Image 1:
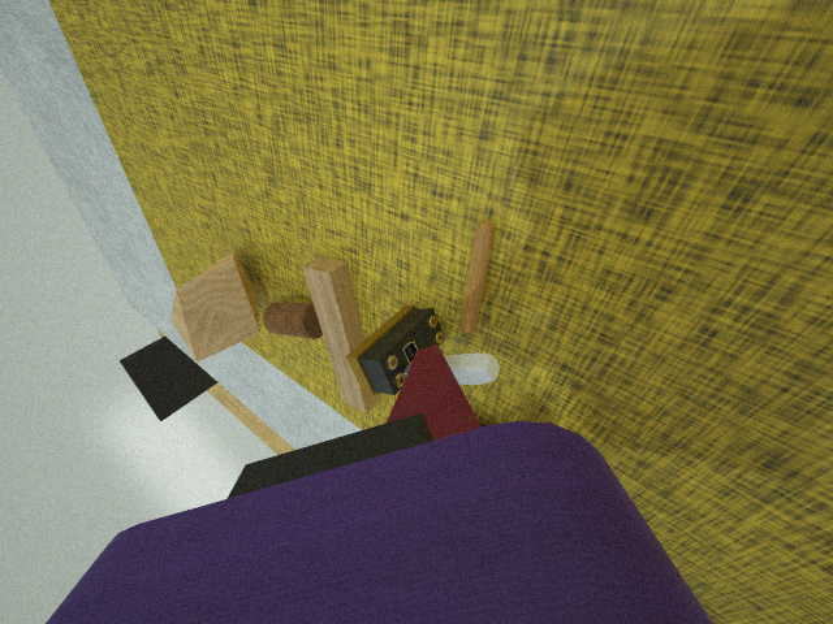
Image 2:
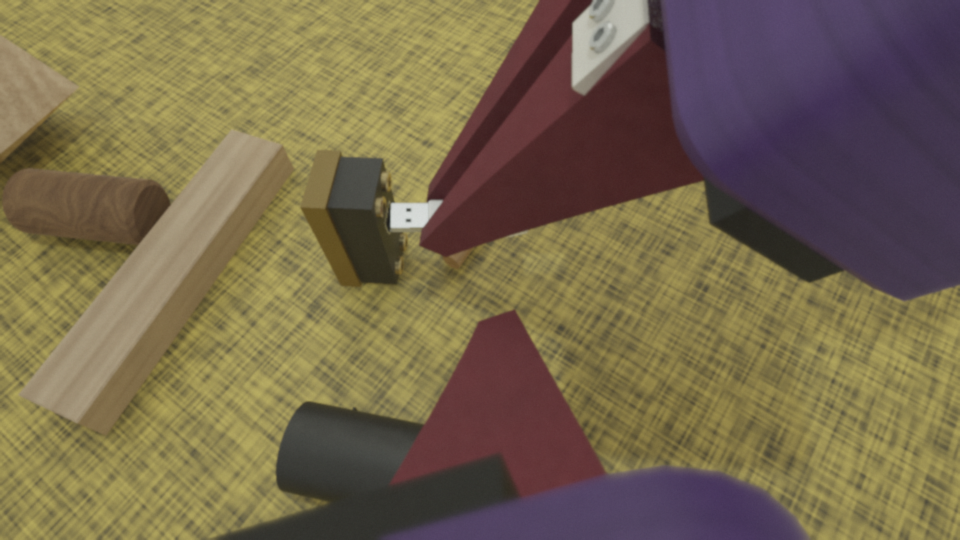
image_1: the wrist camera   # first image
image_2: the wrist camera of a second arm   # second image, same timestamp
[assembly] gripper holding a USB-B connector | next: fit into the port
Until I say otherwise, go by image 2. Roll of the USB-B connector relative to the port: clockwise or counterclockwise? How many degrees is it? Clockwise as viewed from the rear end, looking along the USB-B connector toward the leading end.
14 degrees counterclockwise

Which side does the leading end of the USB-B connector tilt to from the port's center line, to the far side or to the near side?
Near side

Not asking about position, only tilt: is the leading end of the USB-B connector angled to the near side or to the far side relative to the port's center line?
Near side

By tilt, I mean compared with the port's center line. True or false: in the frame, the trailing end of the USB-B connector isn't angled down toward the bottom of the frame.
True

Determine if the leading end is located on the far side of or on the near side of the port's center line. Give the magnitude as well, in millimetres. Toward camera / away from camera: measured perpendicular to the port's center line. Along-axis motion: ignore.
10 mm to the near side

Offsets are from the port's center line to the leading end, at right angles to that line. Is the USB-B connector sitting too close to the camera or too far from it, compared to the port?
Too close
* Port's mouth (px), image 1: (411, 351)
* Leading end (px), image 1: (410, 372)
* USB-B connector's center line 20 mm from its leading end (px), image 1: (444, 370)
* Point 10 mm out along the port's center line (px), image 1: (427, 352)
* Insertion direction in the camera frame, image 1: [-0.74, 0.03, 0.67]
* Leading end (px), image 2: (391, 219)
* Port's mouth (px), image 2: (389, 219)
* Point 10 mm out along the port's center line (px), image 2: (418, 220)
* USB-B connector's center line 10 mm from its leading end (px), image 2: (422, 219)
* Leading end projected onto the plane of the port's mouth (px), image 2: (381, 218)
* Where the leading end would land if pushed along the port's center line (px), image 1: (405, 371)

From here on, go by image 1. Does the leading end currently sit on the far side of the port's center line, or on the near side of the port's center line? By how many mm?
3 mm to the near side

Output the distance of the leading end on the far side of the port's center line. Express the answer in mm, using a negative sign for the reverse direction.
-3
